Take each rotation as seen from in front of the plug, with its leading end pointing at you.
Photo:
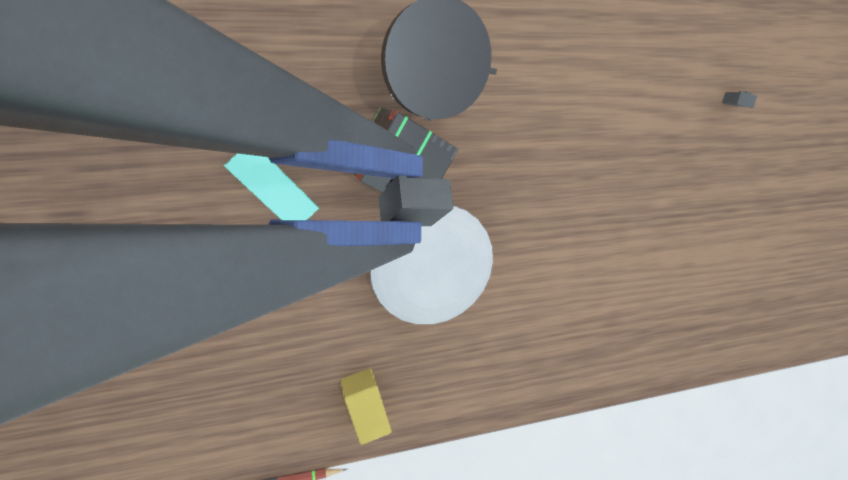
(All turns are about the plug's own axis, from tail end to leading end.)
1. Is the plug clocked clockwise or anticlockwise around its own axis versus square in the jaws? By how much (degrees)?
19 degrees clockwise
